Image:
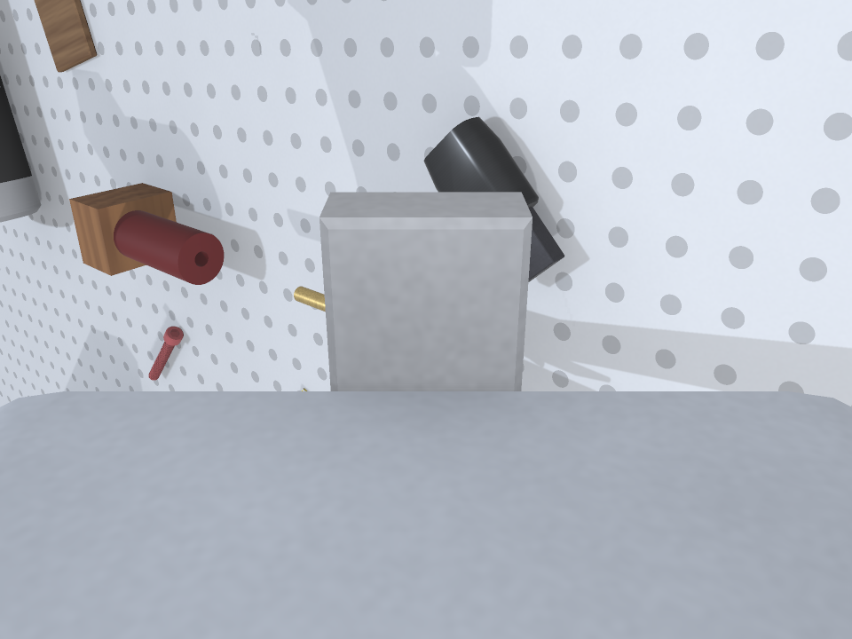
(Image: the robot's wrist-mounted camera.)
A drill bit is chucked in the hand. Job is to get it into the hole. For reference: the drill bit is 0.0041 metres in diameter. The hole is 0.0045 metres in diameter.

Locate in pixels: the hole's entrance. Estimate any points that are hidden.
(201, 259)
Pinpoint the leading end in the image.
(298, 293)
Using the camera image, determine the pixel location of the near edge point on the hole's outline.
(195, 256)
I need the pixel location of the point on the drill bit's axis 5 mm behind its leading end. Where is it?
(311, 298)
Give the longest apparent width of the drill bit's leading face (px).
13
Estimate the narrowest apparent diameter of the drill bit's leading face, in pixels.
9
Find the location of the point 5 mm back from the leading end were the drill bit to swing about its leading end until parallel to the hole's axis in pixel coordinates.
(311, 298)
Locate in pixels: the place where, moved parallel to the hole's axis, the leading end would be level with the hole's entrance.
(212, 261)
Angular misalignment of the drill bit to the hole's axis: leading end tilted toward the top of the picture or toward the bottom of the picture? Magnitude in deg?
0°
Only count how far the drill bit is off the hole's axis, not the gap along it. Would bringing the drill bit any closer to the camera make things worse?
No
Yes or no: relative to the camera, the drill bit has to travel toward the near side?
Yes
